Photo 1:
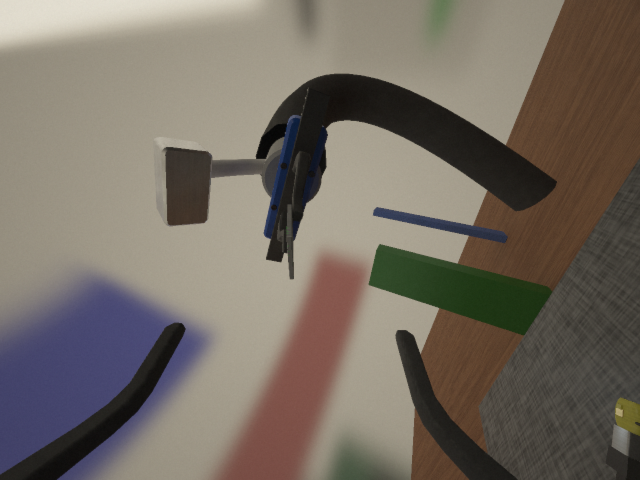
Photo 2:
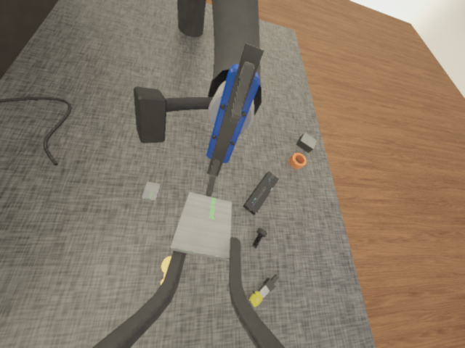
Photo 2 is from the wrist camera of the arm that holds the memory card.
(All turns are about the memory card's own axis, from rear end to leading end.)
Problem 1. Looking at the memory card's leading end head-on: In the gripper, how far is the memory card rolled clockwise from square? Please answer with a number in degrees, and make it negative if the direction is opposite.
-17
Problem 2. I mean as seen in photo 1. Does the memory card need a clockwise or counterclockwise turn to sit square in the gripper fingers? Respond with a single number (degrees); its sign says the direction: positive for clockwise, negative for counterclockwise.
17
